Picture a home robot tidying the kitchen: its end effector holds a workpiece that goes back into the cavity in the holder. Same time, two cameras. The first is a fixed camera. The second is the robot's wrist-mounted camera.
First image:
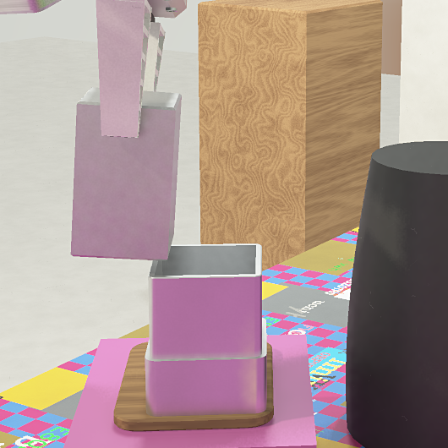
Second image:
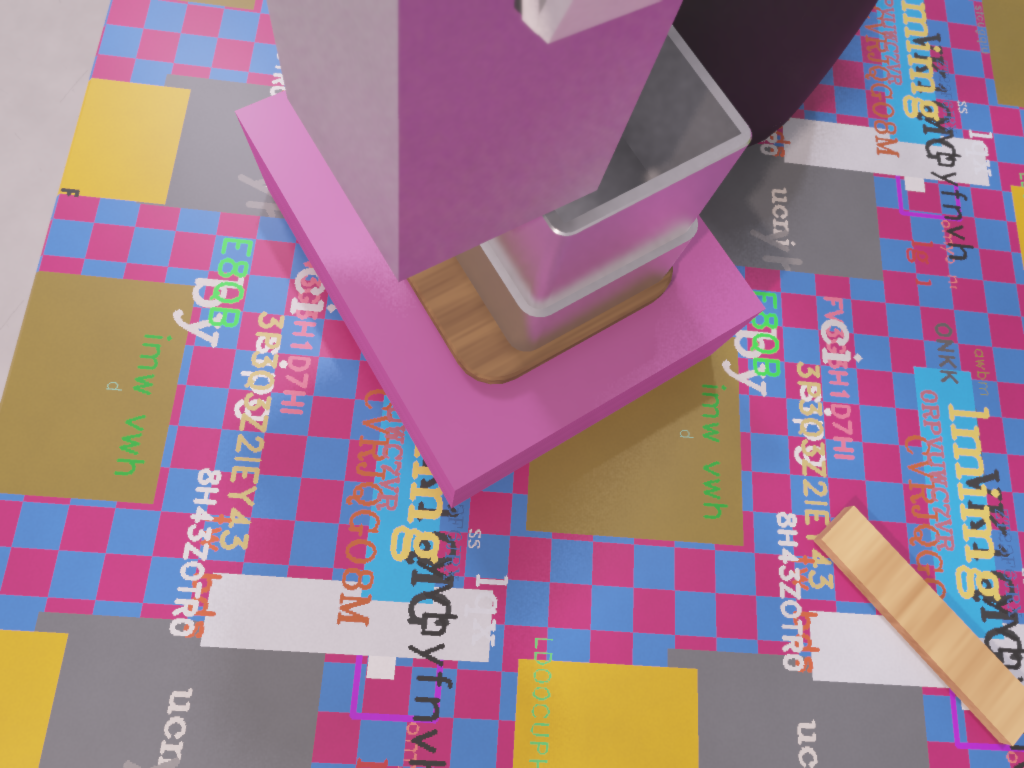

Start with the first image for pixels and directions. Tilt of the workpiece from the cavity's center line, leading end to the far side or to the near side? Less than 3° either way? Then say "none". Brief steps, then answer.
Leading end at [124, 246]
30 mm back along its center line: [127, 177]
If it were straight, that would be at [122, 178]
The difference has a component of 0.2 px to the far side
At about 0.57 px/mm, that's 0.2 / 0.57 = 0.4 mm
Its upper end leans asin(0.4 / 30) = 1° that way, so its leading end points to the near side
Answer: none
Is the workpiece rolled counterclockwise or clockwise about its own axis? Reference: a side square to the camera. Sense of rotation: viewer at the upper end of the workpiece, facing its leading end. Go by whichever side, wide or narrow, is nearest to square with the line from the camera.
Clockwise
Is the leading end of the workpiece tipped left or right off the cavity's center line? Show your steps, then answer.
Leading end at [124, 246]
30 mm back along its center line: [127, 177]
If it were straight, that would be at [122, 178]
The difference has a component of 5.0 px right
At about 2.44 px/mm, that's 5.0 / 2.44 = 2.0 mm
Its upper end leans asin(2.0 / 30) = 4° that way, so its leading end points left
Answer: Left
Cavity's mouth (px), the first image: [207, 259]
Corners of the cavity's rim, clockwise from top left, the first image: [162, 246], [256, 245], [255, 274], [154, 275]
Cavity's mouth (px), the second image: [596, 93]
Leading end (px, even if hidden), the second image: [443, 148]
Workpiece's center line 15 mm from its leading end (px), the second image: [449, 86]
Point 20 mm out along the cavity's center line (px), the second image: [622, 13]
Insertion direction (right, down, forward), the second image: [-0.10, 0.27, 0.96]
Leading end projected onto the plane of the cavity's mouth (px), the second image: [443, 170]
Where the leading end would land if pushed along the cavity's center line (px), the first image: [124, 261]
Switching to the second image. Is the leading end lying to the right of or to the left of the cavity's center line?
Left
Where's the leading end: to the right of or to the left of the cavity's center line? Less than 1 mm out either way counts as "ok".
Left
